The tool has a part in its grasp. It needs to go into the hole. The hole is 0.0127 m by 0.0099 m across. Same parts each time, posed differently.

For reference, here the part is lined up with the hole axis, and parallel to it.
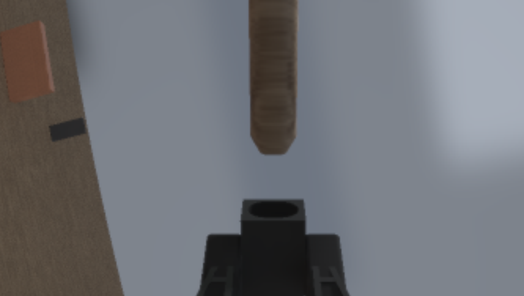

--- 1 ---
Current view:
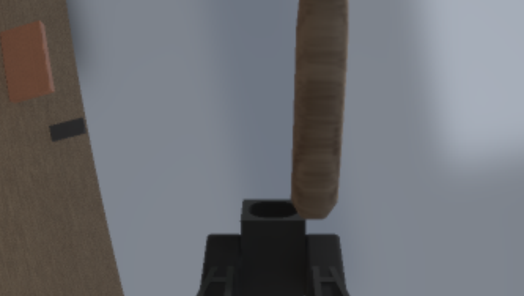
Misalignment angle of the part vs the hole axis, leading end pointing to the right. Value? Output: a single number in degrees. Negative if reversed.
-1

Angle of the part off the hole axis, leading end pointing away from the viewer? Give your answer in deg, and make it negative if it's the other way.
1
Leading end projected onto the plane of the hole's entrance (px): [312, 227]
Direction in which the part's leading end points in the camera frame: [-0.01, 0.85, 0.53]

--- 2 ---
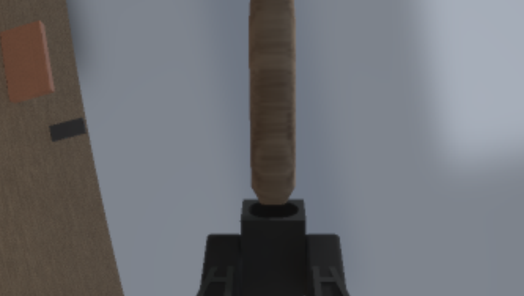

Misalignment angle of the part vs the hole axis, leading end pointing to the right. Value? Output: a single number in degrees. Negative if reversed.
0

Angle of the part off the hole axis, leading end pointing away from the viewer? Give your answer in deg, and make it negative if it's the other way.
-7
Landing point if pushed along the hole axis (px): [273, 212]
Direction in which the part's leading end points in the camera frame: [0.01, 0.91, 0.41]

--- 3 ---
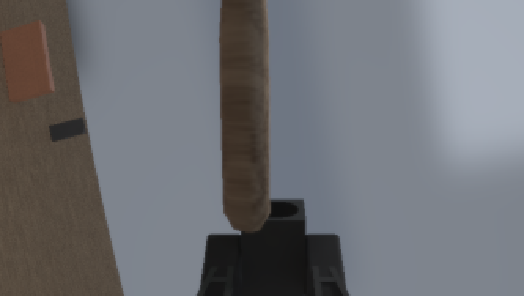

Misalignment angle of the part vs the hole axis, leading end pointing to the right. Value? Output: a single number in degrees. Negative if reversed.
0

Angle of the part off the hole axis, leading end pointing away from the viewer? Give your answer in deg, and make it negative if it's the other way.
-8
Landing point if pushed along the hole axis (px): [246, 233]
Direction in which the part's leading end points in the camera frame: [0.01, 0.92, 0.39]

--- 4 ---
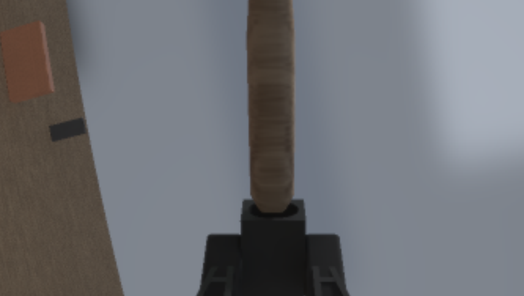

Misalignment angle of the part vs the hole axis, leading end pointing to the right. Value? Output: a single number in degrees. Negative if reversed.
0

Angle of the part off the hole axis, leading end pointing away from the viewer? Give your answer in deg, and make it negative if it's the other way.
0
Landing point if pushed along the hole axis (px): [272, 209]
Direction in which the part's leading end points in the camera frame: [0.01, 0.85, 0.52]
